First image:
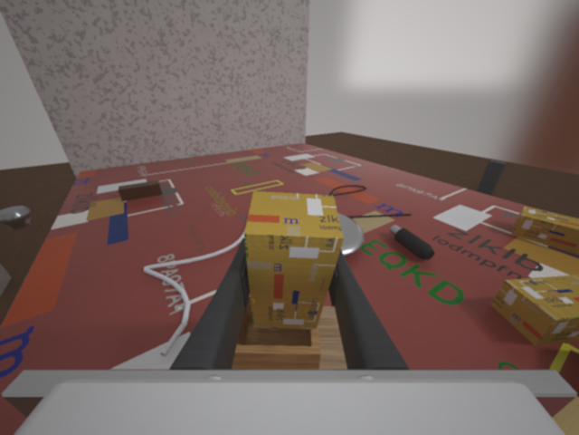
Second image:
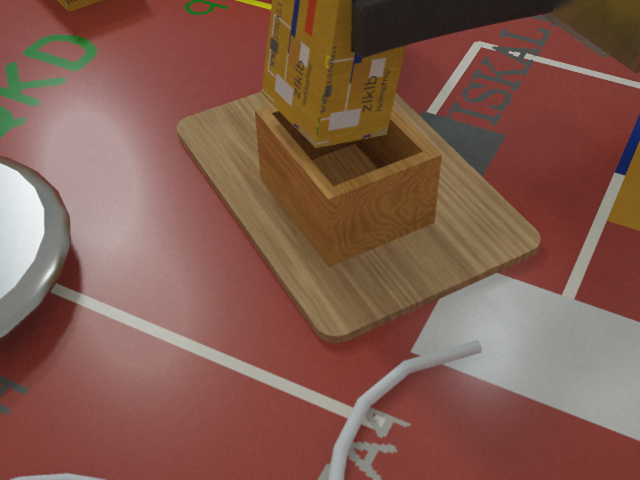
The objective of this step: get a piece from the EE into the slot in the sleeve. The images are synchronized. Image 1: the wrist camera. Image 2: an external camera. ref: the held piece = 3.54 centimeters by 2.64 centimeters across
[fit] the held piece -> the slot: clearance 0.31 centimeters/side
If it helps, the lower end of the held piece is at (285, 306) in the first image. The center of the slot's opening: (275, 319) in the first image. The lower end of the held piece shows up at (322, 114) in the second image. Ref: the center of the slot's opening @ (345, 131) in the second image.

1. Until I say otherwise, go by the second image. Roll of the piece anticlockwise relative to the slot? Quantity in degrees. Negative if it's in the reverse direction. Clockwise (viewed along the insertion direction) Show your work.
Across its tip, its midline runs from (287, 120) to (356, 108)
Matched to the slot, that would run from (287, 119) to (357, 108)
So it's rolled about 1° anticlockwise
Final answer: 1
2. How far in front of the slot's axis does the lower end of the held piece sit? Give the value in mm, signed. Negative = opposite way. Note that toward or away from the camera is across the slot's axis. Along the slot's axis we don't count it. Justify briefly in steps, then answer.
The second image: tip at (322, 114), slot at (345, 131)
The first image: tip at (285, 306), slot at (275, 319)
Let g be the gap along the axis, d the offset away from the second image's camera, and s the offset to the right in the second image
s ≈ -7.3 mm
In the second image it looks 5.7 mm out along the axis: 0.78 g + 0.63 d + 0.01 s = 5.7
In the first image it looks 6.6 mm out along the axis: 0.61 g - 0.46 d - 0.64 s = 6.6
Solving: g = 5.2 mm, d = 2.7 mm
Final answer: -2.7
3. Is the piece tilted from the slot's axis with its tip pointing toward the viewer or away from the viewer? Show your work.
If it were straight, the piece would be seen about 52° from end-on
It's seen about 62° from end-on
Its upper end leans 62 - 52 = 10° away from the viewer, so its tip points toward the viewer
Final answer: toward
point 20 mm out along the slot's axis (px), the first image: (274, 295)
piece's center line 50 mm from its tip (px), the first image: (290, 251)
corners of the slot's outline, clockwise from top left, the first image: (245, 297), (308, 298), (311, 346), (234, 344)
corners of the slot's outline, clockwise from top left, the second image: (271, 113), (356, 83), (423, 151), (333, 186)
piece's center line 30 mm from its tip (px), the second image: (336, 27)
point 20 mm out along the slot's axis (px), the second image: (345, 81)
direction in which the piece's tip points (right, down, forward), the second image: [-0.14, 0.79, 0.59]
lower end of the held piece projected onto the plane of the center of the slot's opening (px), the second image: (323, 126)
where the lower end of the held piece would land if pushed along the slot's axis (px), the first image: (285, 312)
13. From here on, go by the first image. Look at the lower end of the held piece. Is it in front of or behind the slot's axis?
behind
